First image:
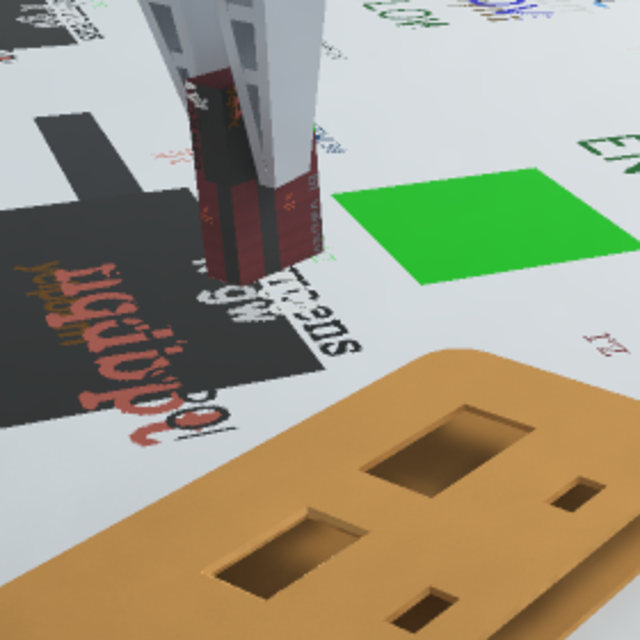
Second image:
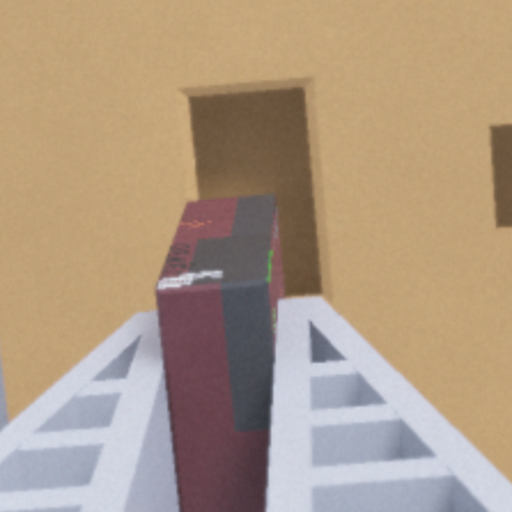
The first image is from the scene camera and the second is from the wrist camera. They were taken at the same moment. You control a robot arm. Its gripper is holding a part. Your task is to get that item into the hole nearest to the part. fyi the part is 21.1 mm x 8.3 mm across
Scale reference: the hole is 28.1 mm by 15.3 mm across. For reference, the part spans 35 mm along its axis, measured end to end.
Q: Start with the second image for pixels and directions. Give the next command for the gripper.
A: It's lined up and straight, so guide it straight in.
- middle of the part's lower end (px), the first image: [267, 265]
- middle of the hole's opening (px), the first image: [287, 551]
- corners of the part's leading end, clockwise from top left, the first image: [207, 277], [290, 243], [324, 253], [241, 288]
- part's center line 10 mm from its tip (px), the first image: [262, 212]
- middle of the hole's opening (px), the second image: [255, 198]
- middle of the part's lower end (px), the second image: [242, 305]
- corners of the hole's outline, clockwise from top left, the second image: [187, 97], [304, 87], [322, 297], [208, 307]
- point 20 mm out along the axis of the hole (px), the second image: [250, 229]
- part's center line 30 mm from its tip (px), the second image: [228, 401]
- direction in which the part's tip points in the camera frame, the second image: [0.01, -0.21, 0.98]
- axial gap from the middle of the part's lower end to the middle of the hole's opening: 62 mm
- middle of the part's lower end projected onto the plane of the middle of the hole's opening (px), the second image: [261, 189]
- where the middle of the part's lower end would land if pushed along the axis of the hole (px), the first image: [294, 550]
